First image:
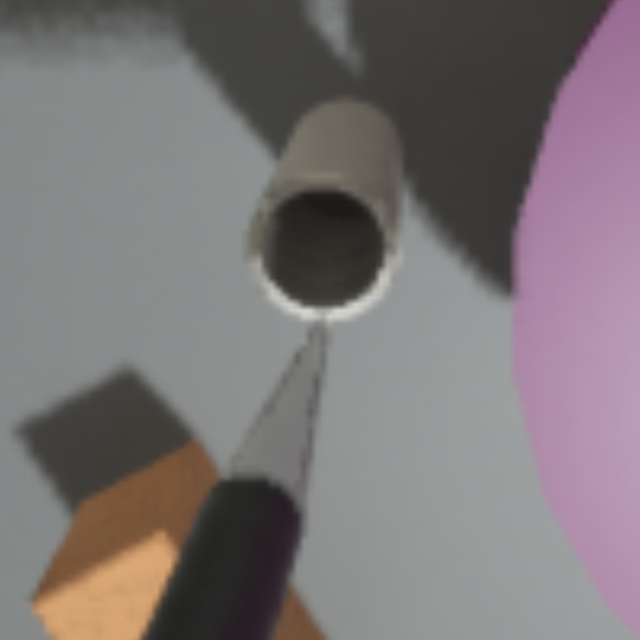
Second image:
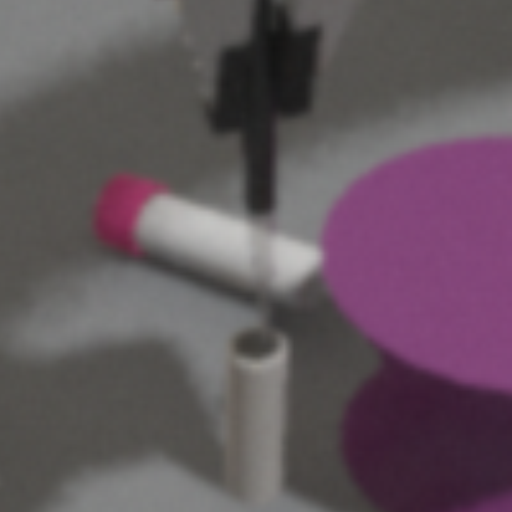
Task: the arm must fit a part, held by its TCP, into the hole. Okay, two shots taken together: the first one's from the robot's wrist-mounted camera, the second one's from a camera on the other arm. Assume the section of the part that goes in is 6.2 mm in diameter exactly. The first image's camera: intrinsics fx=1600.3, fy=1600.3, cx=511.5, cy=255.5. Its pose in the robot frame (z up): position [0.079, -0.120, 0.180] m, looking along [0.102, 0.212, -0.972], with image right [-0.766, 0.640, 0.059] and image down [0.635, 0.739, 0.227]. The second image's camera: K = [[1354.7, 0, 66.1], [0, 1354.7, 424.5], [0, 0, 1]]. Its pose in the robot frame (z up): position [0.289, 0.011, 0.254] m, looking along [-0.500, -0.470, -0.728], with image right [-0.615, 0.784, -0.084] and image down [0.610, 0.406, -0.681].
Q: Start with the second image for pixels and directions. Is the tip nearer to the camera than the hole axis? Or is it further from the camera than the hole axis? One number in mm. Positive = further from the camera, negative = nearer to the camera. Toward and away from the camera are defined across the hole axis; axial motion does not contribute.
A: -4.7
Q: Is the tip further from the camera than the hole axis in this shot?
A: no
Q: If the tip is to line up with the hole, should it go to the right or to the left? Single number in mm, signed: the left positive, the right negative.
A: 1.8
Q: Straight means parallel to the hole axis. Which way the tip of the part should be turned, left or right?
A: It should be turned to the left.
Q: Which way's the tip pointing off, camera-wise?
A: Away from the camera.
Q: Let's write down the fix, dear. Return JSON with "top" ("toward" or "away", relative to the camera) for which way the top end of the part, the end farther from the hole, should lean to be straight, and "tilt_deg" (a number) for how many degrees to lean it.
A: {"top": "away", "tilt_deg": 3}
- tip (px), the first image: (324, 322)
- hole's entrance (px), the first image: (323, 249)
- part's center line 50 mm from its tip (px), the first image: (216, 617)
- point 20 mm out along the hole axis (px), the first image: (308, 310)
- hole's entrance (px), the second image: (256, 345)
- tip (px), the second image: (265, 342)
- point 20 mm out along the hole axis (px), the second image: (258, 275)
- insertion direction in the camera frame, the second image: [0.08, 0.68, 0.73]
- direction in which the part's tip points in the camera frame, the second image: [0.13, 0.64, 0.76]
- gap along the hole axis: 5.2 mm
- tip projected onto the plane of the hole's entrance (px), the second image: (264, 360)
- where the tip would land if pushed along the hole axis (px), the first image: (327, 306)
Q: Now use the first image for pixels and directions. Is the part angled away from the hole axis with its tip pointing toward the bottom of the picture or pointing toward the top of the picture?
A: up
